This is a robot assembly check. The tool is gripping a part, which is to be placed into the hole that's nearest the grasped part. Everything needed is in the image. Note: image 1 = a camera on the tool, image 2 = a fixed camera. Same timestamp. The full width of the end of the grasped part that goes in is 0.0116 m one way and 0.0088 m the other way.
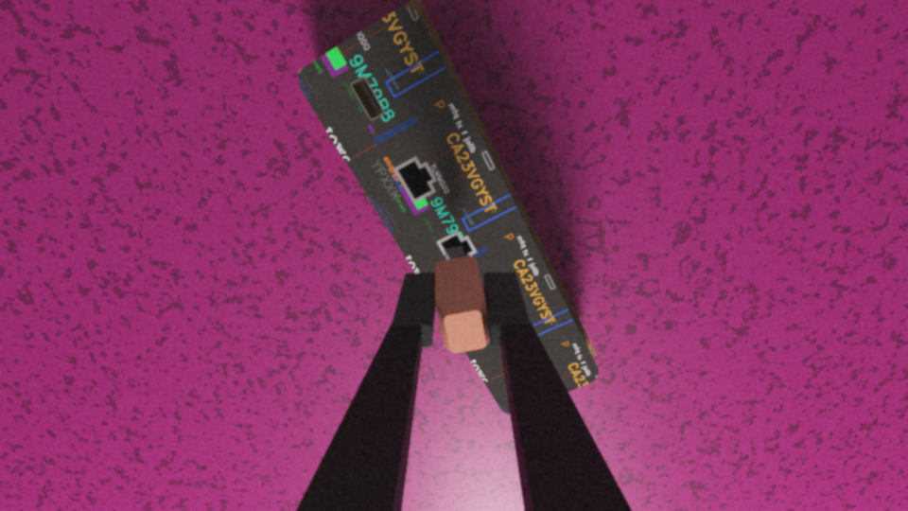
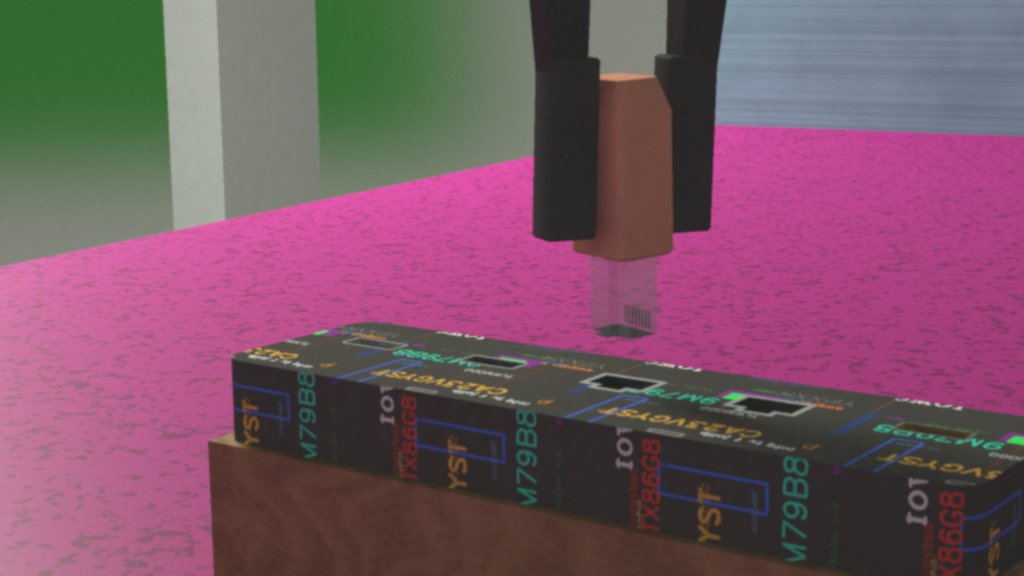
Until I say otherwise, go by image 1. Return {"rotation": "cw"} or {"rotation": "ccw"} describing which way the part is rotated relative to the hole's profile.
{"rotation": "cw"}
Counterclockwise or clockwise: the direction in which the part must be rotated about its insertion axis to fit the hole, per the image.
counterclockwise
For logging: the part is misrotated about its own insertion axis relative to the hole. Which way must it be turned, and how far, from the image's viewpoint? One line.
counterclockwise 18 degrees
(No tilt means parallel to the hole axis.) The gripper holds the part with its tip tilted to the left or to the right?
The tip is tilted to the left.
